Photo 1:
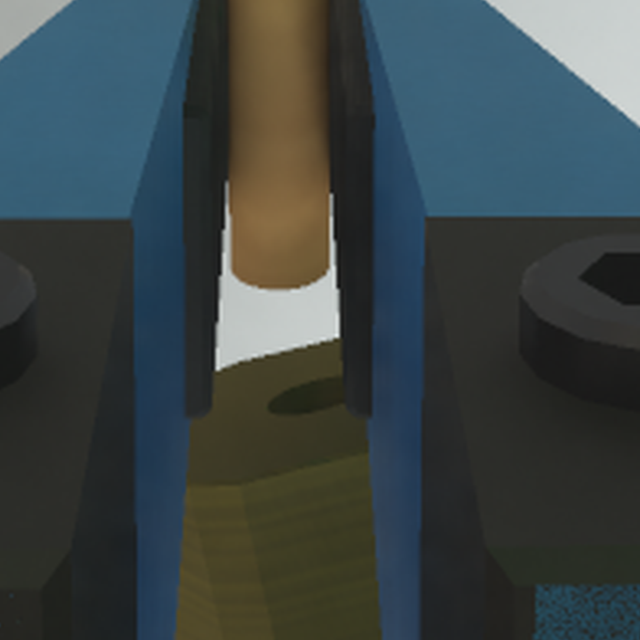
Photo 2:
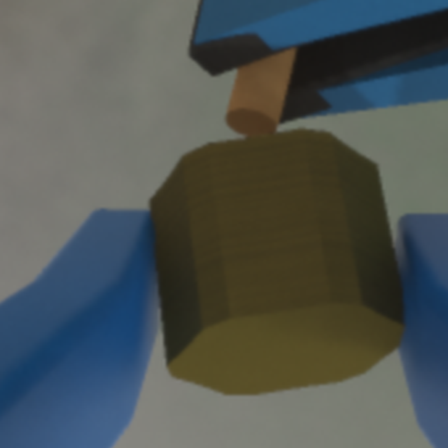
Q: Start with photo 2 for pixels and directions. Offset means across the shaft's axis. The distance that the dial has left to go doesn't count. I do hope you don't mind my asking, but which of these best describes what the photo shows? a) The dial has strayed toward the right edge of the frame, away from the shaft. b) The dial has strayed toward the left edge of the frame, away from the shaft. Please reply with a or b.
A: a
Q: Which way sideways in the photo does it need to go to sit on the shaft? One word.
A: left
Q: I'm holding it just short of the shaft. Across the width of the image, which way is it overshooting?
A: To the right.
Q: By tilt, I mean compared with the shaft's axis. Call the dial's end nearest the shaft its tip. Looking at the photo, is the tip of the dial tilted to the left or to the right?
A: To the left.
